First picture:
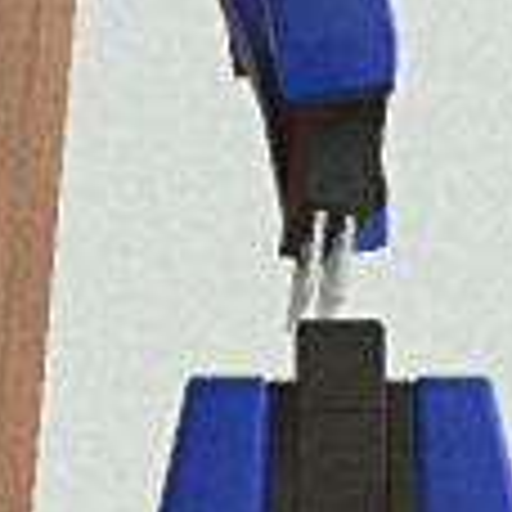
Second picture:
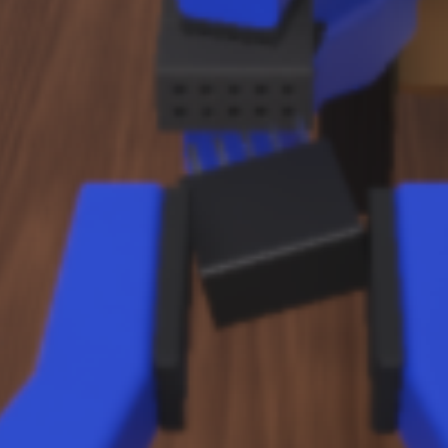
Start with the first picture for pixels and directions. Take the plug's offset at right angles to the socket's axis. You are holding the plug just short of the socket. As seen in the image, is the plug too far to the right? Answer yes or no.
No
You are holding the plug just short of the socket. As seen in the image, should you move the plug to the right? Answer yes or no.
Yes
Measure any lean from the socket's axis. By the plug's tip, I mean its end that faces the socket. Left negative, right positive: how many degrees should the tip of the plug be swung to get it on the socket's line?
6.4°
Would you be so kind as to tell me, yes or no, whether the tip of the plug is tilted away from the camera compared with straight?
Yes
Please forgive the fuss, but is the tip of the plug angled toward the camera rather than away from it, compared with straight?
No
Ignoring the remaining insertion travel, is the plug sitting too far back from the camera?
No.
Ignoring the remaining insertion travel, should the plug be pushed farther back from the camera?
Yes.
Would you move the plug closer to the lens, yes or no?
No
